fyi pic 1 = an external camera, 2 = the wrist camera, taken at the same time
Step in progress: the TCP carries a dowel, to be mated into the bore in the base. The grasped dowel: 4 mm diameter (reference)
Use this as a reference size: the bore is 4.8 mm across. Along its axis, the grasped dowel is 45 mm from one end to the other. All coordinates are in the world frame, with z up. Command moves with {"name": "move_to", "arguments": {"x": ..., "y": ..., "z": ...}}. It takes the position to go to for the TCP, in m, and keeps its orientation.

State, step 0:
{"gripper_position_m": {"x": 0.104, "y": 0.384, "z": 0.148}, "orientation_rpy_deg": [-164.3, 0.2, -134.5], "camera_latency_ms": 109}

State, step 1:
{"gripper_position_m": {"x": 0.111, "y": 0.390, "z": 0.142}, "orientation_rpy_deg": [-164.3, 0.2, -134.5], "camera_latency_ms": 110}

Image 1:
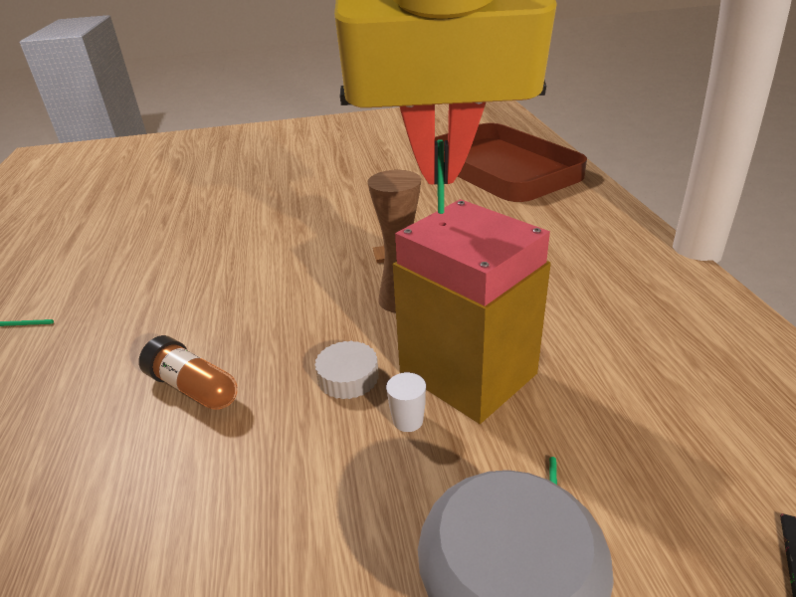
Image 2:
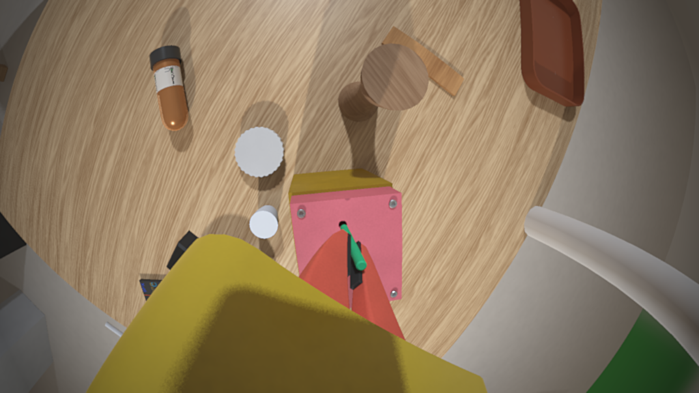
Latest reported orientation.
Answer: [-164.3, 0.2, -134.5]

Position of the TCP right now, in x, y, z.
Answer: {"x": 0.111, "y": 0.390, "z": 0.142}

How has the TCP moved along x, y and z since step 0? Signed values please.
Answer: {"x": 0.007, "y": 0.006, "z": -0.006}
